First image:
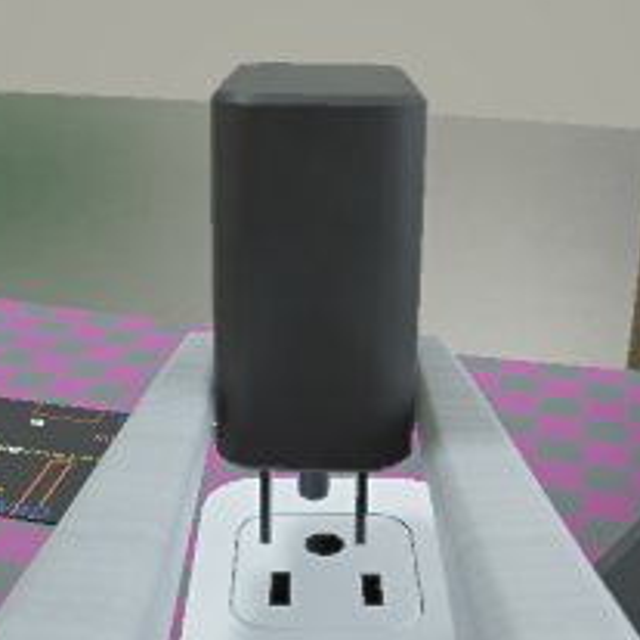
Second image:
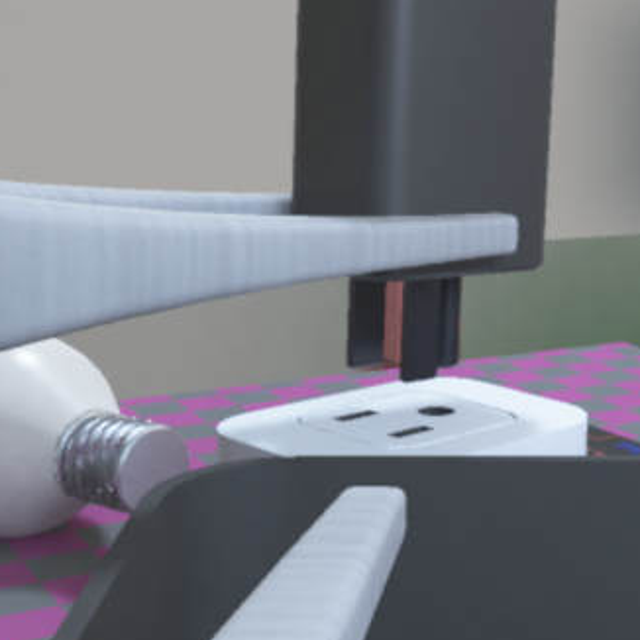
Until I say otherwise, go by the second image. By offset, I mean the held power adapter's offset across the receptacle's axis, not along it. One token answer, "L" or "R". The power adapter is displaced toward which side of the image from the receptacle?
R
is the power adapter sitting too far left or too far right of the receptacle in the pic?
too far right
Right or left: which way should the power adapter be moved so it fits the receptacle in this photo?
left
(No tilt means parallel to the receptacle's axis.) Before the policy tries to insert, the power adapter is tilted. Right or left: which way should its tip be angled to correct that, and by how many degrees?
Right, 2 degrees
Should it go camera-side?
Yes.
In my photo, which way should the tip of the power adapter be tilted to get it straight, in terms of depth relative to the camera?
Away from the camera
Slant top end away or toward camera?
toward
